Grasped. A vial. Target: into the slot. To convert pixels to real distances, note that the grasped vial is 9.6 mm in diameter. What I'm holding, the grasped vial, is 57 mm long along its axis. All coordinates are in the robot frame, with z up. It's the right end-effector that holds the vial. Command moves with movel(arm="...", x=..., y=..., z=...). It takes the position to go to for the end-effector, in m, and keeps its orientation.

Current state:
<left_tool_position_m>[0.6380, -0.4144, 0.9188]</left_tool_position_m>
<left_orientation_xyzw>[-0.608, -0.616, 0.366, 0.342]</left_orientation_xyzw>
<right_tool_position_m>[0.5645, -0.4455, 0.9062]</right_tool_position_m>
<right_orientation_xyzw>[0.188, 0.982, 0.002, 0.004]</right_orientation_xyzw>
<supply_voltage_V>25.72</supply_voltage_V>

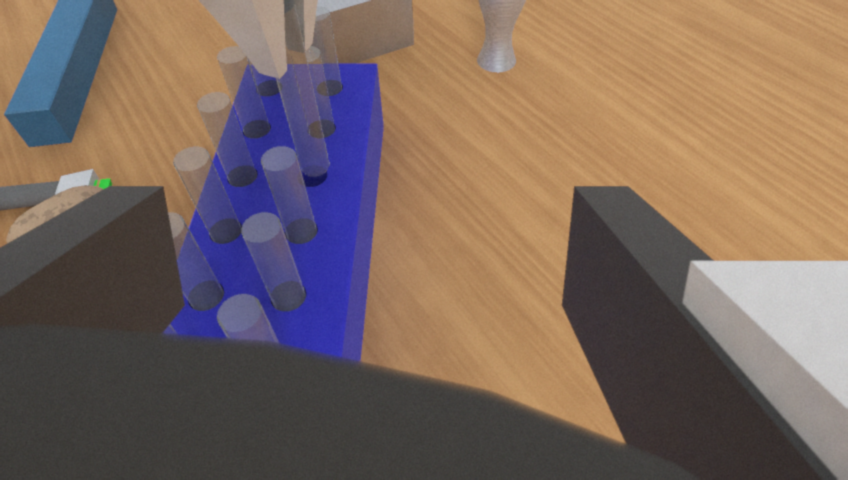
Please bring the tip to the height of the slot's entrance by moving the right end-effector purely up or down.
movel(arm="right", x=0.5645, y=-0.4455, z=0.9011)
